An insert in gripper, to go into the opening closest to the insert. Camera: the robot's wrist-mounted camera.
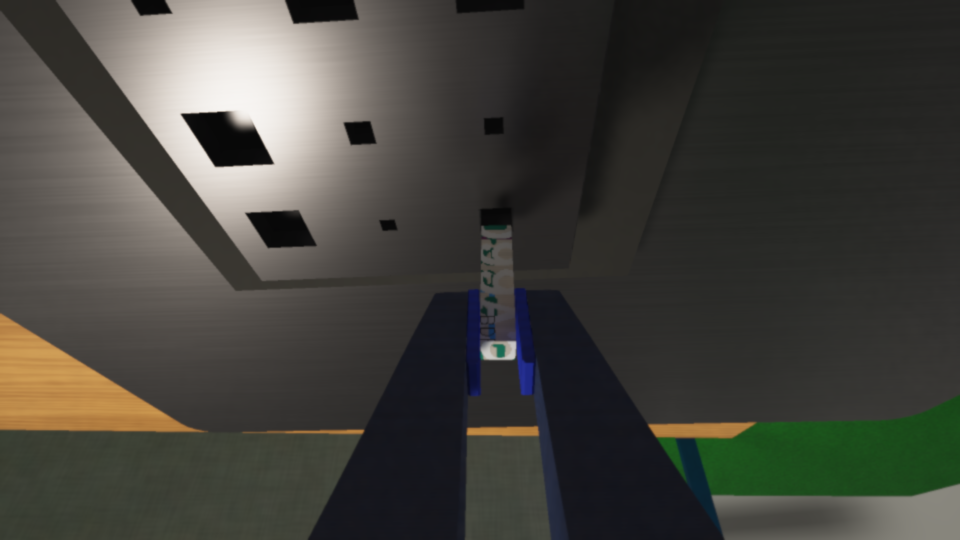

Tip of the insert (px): x=496, y=236
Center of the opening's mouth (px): x=496, y=220
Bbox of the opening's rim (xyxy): [480, 208, 512, 231]
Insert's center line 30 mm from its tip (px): x=497, y=342
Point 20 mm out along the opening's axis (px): x=499, y=284
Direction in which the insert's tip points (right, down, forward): [0.02, -0.78, 0.63]
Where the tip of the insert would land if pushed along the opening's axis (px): x=495, y=218

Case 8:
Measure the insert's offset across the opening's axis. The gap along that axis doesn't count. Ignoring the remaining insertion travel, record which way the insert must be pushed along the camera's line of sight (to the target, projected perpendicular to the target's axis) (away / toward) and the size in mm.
Away, 0.7 mm

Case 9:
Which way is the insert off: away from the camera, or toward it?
toward

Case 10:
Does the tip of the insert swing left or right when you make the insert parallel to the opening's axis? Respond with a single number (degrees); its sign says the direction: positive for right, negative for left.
-1

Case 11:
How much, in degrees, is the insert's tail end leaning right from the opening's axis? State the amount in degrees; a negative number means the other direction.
-1

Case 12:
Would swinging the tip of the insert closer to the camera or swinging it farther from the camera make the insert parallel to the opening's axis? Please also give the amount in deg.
Closer, 2 deg

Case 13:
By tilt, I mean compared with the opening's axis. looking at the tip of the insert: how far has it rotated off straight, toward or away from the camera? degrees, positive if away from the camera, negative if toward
+2°

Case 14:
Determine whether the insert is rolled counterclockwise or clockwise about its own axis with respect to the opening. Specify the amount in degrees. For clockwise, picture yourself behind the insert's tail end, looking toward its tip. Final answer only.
Clockwise, 1 deg

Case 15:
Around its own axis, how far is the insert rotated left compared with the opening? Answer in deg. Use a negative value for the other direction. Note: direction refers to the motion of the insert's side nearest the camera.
-1
